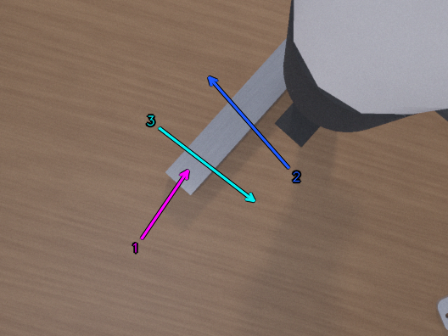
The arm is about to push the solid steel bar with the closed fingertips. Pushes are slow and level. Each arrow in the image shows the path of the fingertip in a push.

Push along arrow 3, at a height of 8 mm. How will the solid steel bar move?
It slides, and turns counterclockwise by about 45° (seen from above).
